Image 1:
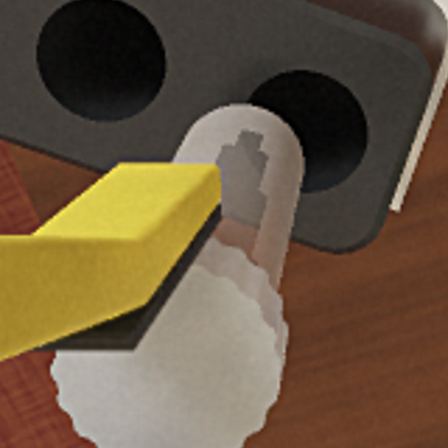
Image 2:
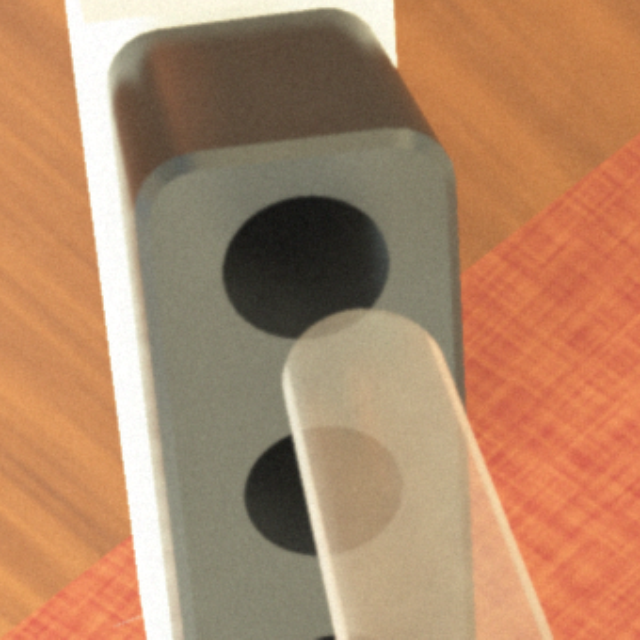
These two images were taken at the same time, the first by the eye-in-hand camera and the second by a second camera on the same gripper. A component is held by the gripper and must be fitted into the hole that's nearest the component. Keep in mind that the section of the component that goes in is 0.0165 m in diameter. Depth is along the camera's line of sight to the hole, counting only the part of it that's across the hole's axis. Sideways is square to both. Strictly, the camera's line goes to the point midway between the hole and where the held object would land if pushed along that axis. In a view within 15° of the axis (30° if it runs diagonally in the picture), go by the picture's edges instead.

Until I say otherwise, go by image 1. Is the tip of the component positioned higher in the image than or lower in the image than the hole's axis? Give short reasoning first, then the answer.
Tip at (242, 162), hole at (304, 132)
Gap along the axis ≈ 12.2 mm
Pushed straight in, it lands at (259, 137)
Its miss has a component of 5.5 px down in the image
Scale that way ≈ 6.77 px/mm
Offset = 5.5 / 6.77 = 0.8 mm
So: Lower

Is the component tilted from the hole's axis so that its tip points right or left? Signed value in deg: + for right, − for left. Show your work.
Tip at (242, 162)
50 mm back along its center line: (198, 283)
If it were straight, that would be at (150, 300)
The difference has a component of 48.9 px right
At about 9.51 px/mm, that's 48.9 / 9.51 = 5.1 mm
Its back end leans asin(5.1 / 50) = 6° that way, so its tip points left
So: -6

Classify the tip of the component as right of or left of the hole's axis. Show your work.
Tip at (242, 162), hole at (304, 132)
Gap along the axis ≈ 12.2 mm
Pushed straight in, it lands at (259, 137)
Its miss has a component of 45.3 px left
Scale that way ≈ 7.04 px/mm
Offset = 45.3 / 7.04 = 6.4 mm
So: Left

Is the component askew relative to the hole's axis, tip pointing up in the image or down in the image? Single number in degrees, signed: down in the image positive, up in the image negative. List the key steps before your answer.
Tip at (242, 162)
50 mm back along its center line: (198, 283)
If it were straight, that would be at (150, 300)
The difference has a component of 16.4 px up in the image
At about 8.89 px/mm, that's 16.4 / 8.89 = 1.8 mm
Its back end leans asin(1.8 / 50) = 2° that way, so its tip points down in the image
So: 2
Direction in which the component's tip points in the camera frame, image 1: [-0.11, -0.24, 0.96]
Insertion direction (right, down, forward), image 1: [-0.01, -0.28, 0.96]
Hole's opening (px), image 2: (305, 268)
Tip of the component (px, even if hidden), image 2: (363, 375)
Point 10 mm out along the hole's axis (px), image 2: (325, 320)
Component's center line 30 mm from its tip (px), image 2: (418, 559)
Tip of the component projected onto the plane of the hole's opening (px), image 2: (337, 310)

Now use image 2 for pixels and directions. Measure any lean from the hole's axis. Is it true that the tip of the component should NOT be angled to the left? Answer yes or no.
no

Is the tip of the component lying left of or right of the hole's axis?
Right
